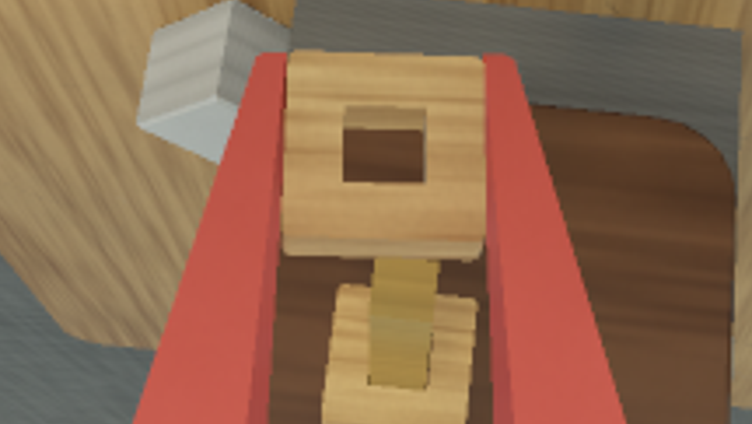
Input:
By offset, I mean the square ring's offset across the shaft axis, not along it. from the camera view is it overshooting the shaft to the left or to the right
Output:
to the left

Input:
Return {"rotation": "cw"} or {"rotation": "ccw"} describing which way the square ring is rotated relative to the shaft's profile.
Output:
{"rotation": "ccw"}

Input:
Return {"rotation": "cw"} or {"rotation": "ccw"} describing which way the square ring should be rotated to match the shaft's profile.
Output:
{"rotation": "cw"}

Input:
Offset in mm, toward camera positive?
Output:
-1 mm

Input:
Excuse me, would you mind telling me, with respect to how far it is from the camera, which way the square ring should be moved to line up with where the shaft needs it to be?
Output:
Nearer the camera
